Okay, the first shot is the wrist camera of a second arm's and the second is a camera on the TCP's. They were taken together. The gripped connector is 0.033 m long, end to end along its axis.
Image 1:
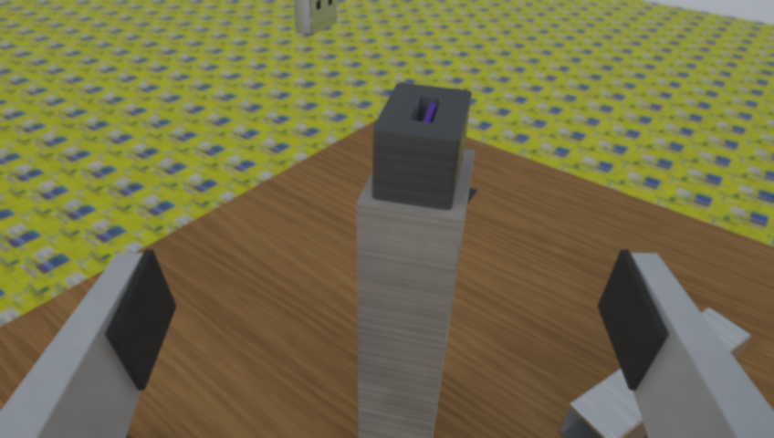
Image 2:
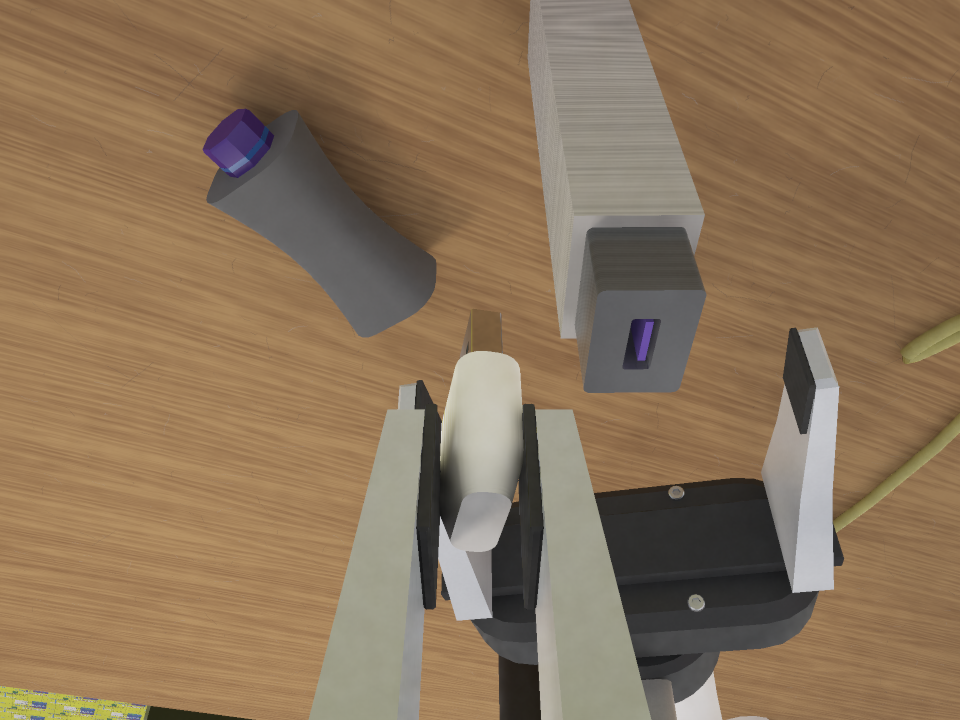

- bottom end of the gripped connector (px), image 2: (478, 339)
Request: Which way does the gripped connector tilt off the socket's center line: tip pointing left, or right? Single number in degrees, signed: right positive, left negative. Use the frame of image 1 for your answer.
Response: 0
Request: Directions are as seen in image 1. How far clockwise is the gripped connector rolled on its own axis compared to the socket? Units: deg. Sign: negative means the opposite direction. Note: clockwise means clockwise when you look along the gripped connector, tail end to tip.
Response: 11
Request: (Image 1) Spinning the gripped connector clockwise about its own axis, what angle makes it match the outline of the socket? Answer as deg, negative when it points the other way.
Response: -11
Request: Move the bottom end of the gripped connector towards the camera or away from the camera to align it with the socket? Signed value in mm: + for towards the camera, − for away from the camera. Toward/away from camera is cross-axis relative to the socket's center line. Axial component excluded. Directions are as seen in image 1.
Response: 19
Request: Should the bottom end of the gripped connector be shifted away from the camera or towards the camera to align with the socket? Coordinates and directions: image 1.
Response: towards
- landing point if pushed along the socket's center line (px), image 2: (478, 291)
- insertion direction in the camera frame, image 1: [-0.03, 0.80, 0.60]
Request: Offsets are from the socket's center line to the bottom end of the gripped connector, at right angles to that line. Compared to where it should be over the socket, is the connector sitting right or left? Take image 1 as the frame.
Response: left
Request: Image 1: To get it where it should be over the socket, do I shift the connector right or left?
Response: right
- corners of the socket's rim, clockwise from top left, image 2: (631, 319), (661, 318), (649, 369), (621, 369)
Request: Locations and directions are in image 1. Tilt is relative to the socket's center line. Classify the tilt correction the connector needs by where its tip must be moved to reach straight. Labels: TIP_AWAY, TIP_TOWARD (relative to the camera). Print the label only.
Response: TIP_AWAY
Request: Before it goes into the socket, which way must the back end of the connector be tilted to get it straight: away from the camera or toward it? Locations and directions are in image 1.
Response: The back end must be tilted 3° toward the camera.
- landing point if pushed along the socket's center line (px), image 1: (319, 73)
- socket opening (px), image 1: (425, 108)
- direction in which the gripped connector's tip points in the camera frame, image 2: [-0.01, -0.69, 0.72]
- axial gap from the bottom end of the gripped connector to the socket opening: 11 mm
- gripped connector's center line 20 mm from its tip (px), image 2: (479, 440)
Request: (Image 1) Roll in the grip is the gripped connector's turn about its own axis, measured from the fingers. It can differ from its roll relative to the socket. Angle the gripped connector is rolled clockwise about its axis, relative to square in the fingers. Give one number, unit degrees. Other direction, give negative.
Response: 11
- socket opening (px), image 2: (641, 345)
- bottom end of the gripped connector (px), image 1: (316, 27)
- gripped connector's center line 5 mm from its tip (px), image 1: (315, 4)
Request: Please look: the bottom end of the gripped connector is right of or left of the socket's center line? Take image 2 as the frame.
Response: left
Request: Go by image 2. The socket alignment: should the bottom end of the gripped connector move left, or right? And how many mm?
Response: right, 26 mm
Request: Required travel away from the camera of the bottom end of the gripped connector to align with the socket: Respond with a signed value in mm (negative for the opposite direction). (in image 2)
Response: 17
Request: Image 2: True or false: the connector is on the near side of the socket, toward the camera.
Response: True
